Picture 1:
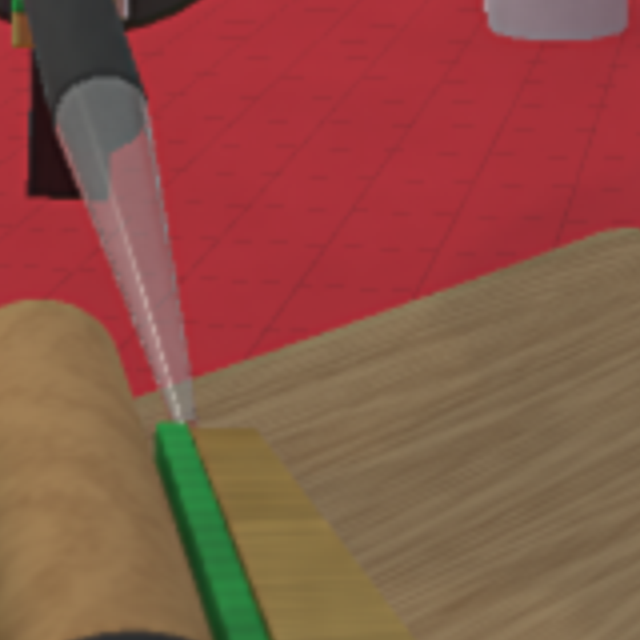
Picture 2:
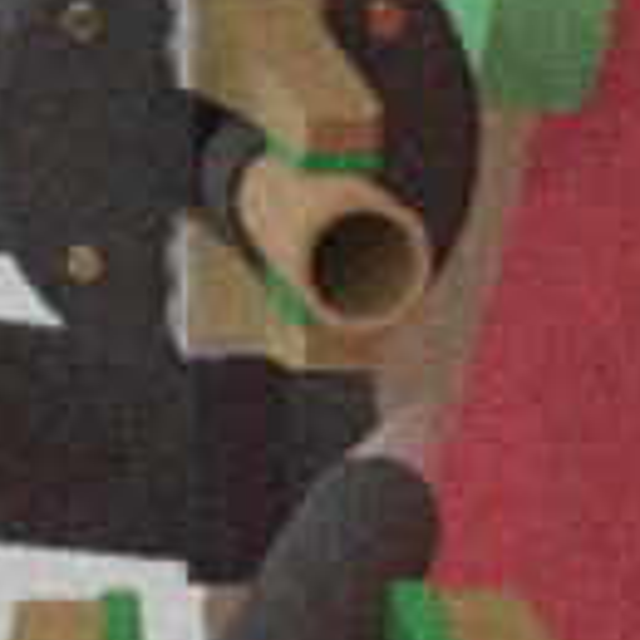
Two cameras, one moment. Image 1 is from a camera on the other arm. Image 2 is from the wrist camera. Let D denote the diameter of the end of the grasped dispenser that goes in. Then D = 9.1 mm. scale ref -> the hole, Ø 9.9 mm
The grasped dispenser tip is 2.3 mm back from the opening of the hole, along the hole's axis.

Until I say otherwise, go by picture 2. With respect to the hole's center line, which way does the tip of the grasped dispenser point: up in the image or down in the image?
Down
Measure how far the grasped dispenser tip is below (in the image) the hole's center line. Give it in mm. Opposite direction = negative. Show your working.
Tip at x=426, y=403, hole at x=363, y=265
Gap along the axis ≈ 2.3 mm
Pushed straight in, it lands at x=422, y=397
Its miss has a component of 133.1 px down in the image
Scale that way ≈ 11.07 px/mm
Offset = 133.1 / 11.07 = 12.0 mm
=> 12.0
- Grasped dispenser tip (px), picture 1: x=186, y=428
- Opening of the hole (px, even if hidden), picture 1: x=35, y=376
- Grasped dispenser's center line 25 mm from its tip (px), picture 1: x=135, y=239
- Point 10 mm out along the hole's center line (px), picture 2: x=381, y=283
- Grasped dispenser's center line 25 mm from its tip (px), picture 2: x=400, y=460
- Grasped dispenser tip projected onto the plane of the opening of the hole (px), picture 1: x=192, y=441
